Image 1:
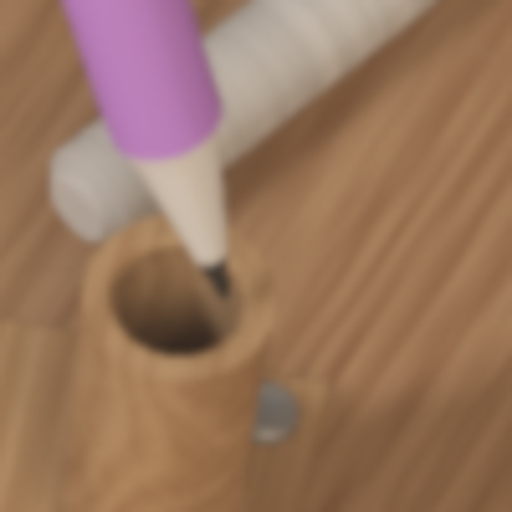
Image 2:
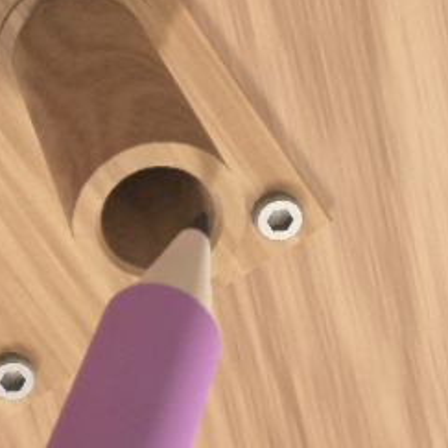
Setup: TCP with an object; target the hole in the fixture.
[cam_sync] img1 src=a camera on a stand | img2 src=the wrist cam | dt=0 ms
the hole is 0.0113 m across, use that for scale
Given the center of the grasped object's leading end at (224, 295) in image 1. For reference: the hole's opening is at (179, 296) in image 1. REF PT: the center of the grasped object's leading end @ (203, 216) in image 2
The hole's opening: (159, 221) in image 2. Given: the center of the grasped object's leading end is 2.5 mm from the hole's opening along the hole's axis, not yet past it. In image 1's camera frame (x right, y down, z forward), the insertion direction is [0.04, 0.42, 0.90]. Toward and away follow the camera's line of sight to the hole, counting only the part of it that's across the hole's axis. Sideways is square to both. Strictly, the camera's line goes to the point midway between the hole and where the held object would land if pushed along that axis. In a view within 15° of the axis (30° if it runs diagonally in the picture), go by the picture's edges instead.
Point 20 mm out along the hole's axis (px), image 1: (196, 176)
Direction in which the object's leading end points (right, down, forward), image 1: [0.32, 0.63, 0.70]
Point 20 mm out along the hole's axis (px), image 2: (212, 332)
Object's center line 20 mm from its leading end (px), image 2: (163, 327)
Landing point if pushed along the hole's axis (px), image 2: (196, 204)
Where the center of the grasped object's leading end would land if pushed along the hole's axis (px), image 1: (222, 309)
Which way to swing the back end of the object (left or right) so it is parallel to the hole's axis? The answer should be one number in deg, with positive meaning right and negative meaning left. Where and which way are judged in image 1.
20
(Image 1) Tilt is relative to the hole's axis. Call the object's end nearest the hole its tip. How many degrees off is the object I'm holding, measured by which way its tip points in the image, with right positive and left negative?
20°
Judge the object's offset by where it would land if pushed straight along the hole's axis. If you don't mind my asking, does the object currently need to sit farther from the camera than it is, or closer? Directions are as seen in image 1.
farther
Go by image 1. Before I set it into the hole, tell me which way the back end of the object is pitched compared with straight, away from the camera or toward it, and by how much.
Away from the camera by 13°
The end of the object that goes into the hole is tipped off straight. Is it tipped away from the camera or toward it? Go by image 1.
toward
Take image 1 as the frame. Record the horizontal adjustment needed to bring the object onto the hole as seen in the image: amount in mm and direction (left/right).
3.9 mm left
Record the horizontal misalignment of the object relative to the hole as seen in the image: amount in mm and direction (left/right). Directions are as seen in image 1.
3.9 mm right
